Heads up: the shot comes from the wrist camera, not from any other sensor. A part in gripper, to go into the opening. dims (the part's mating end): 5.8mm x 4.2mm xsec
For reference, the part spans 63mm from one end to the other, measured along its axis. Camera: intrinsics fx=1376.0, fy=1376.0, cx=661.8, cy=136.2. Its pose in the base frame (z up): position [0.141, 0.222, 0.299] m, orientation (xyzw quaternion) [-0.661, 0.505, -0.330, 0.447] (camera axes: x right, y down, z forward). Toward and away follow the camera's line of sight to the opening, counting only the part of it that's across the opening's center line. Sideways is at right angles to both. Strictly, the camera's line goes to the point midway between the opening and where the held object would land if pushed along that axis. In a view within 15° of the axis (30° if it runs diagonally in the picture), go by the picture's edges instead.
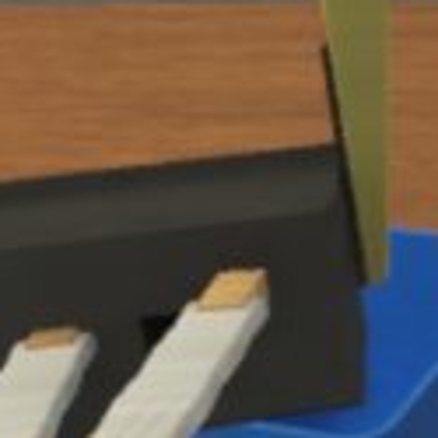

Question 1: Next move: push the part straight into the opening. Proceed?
Not yet. Tilt the part's rear end 9° to the right and 5° toward the viewer, pivoting on its tip. Shift the part 7.2 mm to the left and 10.0 mm away from the viewer. Then slide it straight in.
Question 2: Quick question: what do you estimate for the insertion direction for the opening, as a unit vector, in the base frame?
[0.88, 0.45, -0.12]
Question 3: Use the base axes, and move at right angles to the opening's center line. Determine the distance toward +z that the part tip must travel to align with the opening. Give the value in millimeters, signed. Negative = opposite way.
-6.3
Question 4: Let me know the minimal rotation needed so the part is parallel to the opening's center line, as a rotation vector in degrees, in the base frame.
[1, 1, 10]
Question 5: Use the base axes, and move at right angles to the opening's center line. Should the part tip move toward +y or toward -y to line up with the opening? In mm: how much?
9.1 mm +y
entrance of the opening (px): (169,333)
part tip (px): (245,285)
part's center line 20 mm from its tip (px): (198,354)
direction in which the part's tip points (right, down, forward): [-0.02, -0.29, 0.96]
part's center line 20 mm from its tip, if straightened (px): (228,349)
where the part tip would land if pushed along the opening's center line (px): (247,278)
